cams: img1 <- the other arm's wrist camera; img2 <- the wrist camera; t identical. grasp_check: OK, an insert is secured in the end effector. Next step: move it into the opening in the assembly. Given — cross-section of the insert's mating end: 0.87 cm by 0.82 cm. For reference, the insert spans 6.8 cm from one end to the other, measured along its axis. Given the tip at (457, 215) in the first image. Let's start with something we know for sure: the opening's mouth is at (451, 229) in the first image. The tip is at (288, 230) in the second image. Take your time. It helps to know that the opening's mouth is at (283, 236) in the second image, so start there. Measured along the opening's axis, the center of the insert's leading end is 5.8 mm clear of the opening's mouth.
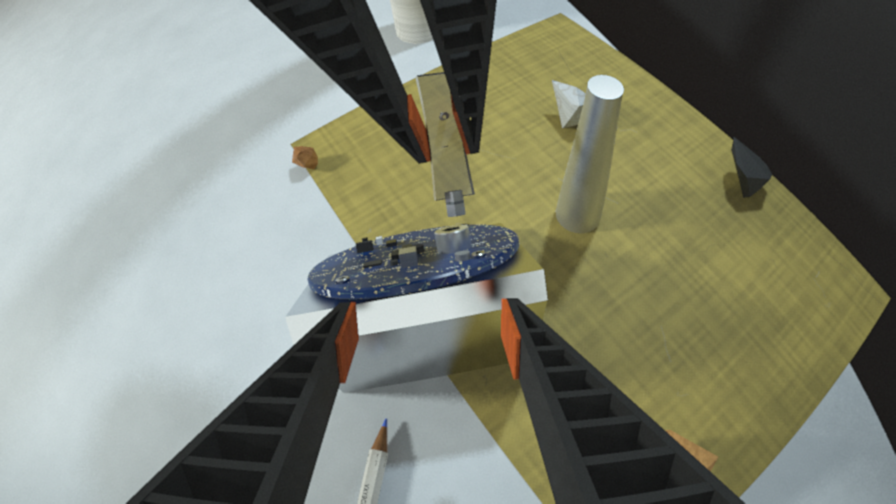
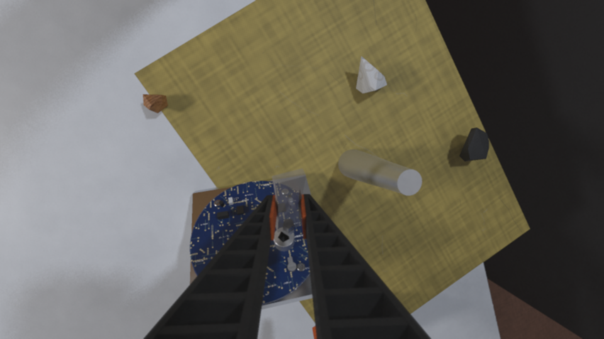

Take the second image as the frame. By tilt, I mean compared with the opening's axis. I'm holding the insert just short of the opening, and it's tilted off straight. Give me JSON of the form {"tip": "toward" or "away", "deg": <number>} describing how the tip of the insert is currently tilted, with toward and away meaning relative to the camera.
{"tip": "toward", "deg": 3}
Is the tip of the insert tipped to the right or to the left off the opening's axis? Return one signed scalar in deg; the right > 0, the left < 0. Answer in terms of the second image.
-1
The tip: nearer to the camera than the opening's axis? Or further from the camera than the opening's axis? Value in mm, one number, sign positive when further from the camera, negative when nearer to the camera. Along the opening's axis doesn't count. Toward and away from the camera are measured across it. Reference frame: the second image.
2
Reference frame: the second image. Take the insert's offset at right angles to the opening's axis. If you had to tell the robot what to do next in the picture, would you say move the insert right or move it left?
I'd say move it left.
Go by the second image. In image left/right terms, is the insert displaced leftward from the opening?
No
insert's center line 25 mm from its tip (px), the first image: (449, 163)
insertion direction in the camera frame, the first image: [0.17, 0.96, 0.24]
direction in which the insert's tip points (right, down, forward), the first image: [0.15, 0.97, 0.19]
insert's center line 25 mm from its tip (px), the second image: (288, 214)
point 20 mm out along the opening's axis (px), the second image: (283, 225)
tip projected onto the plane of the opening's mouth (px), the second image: (288, 233)
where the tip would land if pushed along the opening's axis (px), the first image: (459, 227)
